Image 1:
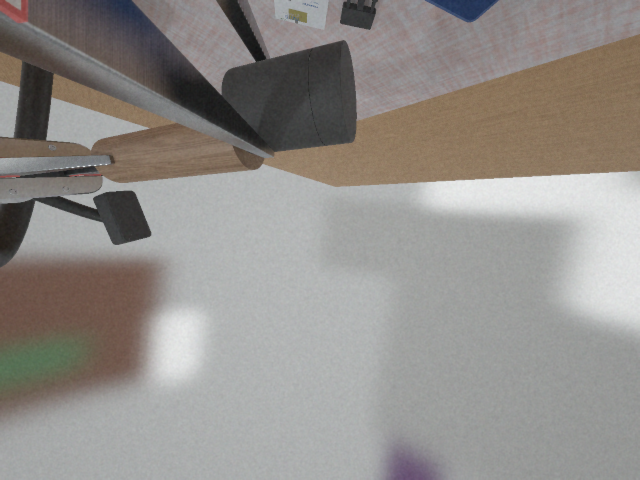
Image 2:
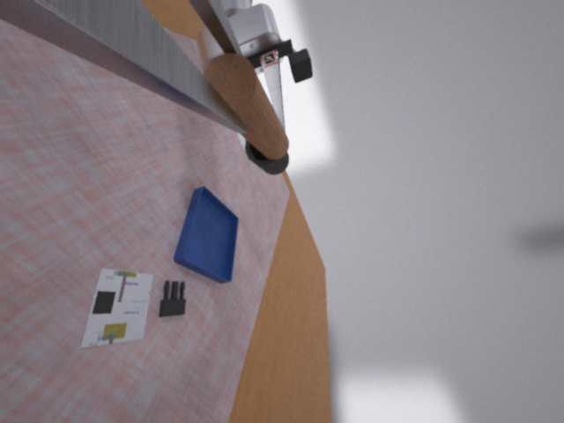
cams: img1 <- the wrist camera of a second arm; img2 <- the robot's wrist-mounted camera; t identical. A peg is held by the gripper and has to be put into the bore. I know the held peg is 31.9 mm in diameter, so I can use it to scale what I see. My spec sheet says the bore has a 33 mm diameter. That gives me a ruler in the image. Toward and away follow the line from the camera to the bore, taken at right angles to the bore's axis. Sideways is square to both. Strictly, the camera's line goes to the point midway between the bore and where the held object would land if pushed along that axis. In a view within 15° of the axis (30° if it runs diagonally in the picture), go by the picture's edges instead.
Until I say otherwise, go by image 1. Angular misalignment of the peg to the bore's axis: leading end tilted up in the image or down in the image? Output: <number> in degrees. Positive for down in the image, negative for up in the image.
-1
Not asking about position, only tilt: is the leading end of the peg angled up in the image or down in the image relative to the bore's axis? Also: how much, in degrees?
Up, 1 degree
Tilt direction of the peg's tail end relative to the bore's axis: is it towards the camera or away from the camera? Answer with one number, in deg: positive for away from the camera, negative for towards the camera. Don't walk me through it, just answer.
3
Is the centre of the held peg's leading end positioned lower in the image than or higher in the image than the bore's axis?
Lower
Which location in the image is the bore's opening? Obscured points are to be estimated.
[247, 114]
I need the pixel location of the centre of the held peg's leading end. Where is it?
[249, 140]
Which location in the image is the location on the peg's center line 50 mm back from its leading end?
[184, 150]
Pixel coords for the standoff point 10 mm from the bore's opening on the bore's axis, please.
[232, 116]
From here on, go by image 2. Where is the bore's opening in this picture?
[263, 146]
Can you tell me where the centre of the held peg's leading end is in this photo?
[275, 144]
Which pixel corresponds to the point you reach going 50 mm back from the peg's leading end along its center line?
[262, 128]
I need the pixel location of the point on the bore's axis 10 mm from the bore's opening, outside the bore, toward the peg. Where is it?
[260, 143]
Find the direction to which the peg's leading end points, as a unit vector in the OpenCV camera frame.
[0.18, -0.04, 0.98]
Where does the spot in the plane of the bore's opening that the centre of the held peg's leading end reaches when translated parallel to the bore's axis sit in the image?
[275, 145]
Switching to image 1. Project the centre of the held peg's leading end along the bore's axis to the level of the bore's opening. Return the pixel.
[251, 140]
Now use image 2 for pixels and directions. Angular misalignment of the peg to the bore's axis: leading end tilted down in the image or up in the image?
Up
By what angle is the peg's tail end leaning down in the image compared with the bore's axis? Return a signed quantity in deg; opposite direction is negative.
3
